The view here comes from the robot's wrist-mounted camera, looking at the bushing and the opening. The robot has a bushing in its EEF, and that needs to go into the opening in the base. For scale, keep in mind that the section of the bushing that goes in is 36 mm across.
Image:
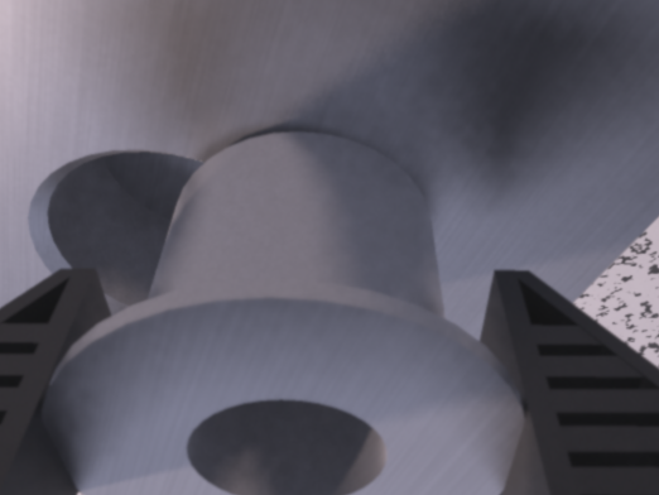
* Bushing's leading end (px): (304, 237)
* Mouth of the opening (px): (170, 257)
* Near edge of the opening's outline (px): (185, 167)
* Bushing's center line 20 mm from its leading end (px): (295, 354)
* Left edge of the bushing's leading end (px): (175, 210)
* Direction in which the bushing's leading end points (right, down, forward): [0.00, -0.63, 0.77]
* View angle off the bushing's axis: 43 deg
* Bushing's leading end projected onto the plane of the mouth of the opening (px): (305, 228)

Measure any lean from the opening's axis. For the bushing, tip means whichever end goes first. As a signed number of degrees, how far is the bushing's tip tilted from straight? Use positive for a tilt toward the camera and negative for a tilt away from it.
-5°

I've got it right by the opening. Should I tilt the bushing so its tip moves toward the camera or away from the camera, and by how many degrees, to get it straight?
Tip toward the camera, 5°

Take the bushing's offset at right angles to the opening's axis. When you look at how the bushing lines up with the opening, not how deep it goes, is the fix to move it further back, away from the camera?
Yes

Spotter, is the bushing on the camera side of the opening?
Yes

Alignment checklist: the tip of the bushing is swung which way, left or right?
left

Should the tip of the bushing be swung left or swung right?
It should be swung right.

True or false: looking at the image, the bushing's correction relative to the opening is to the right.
False
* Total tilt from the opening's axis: 6 deg
